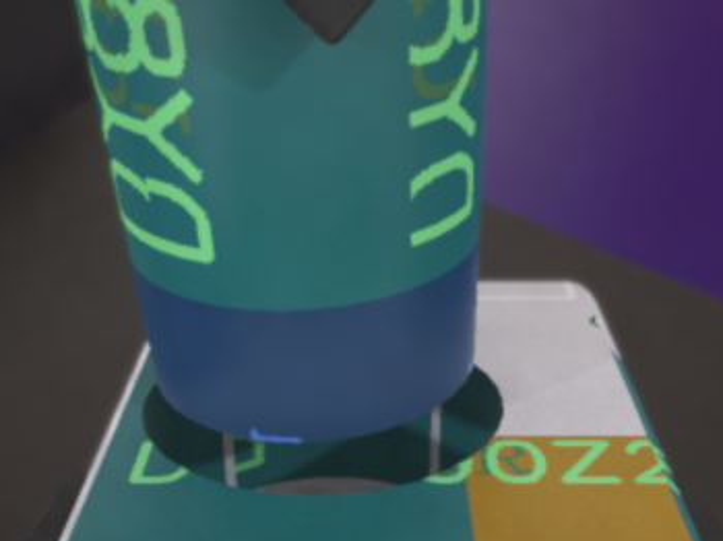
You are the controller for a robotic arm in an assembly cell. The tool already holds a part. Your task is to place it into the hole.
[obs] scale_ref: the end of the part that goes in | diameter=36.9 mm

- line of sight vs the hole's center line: 63°
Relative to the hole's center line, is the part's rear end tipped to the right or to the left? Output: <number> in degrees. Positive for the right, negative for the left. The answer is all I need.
-2
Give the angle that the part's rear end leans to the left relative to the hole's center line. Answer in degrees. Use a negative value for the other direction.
+2
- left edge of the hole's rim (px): [143, 405]
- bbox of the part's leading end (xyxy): [156, 284, 473, 441]
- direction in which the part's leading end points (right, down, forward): [0.04, 0.80, 0.59]
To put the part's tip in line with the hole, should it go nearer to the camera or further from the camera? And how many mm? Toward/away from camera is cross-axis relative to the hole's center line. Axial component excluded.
3.7 mm nearer
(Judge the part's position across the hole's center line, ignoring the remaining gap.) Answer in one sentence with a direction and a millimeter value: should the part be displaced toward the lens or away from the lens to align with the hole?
It should be displaced 3.7 mm toward the lens.
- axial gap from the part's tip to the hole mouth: 4.2 mm
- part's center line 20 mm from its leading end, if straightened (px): [309, 182]
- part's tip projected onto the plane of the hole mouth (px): [316, 386]
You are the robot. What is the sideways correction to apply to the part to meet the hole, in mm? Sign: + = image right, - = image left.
+0.8 mm
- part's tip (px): [315, 354]
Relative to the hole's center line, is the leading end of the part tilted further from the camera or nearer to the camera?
further
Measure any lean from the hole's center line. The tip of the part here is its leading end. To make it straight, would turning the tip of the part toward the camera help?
Yes
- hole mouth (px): [323, 400]
